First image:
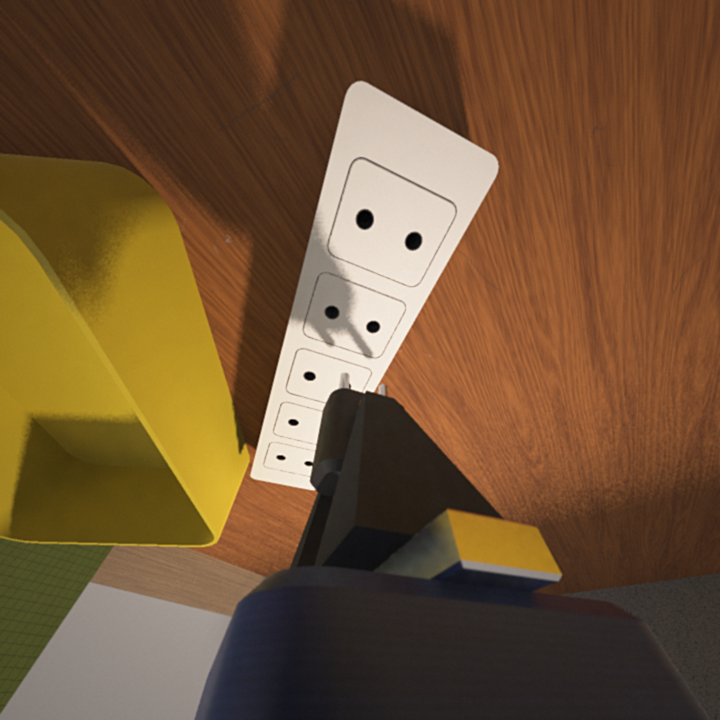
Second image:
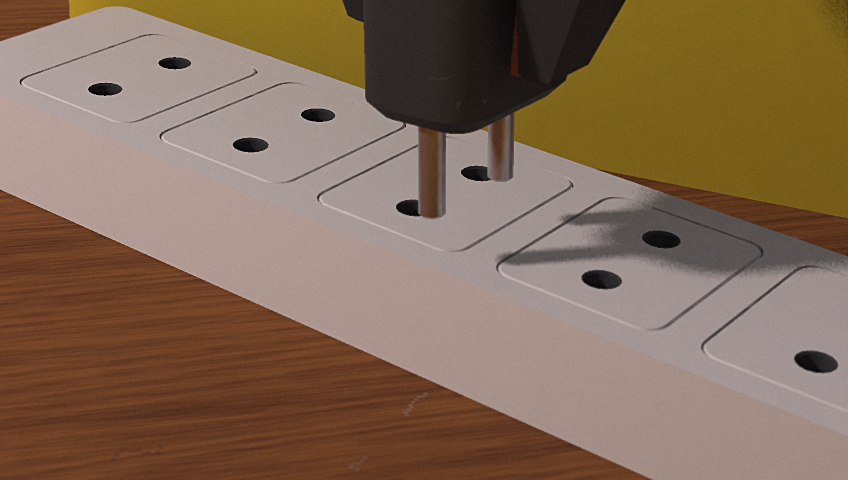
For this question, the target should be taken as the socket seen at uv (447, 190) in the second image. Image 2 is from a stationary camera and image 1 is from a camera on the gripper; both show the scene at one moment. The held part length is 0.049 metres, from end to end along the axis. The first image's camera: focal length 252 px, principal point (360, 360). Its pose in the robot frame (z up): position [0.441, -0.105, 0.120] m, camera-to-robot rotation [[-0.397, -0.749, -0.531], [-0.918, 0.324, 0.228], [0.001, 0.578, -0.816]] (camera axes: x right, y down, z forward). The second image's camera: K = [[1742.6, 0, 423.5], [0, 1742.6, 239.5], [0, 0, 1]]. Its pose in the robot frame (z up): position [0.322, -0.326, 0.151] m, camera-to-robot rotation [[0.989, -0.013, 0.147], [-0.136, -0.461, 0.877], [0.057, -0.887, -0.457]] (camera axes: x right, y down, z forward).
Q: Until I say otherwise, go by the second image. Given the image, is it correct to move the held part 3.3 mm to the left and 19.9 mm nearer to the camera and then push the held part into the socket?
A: No. That move goes the wrong way. Swing the held part's back end 3.7° to the right and 2.9° nearer to the camera, pivoting on its tip. Shift the held part 3.3 mm to the left and 19.9 mm further from the camera. Then push it straight in.
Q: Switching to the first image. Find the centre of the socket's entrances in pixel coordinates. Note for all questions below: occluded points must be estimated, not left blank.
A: (327, 381)
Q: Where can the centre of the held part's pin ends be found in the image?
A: (364, 380)
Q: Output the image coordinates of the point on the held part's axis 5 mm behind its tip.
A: (364, 388)
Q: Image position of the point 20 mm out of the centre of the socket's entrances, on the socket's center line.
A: (323, 410)
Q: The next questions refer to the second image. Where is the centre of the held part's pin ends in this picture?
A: (467, 196)
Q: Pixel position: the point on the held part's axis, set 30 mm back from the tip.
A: (468, 17)
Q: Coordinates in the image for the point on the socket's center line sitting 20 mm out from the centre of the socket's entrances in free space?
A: (455, 83)
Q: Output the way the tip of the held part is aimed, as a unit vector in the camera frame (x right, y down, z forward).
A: [0.01, 0.91, 0.41]
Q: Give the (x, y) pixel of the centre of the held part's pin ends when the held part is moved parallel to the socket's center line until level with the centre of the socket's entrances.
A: (463, 243)
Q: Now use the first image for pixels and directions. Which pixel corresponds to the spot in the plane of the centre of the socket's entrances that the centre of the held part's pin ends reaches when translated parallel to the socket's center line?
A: (364, 369)
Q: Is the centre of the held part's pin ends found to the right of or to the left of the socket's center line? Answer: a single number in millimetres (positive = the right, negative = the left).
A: 17.9
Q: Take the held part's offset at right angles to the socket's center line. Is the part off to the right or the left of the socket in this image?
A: The right
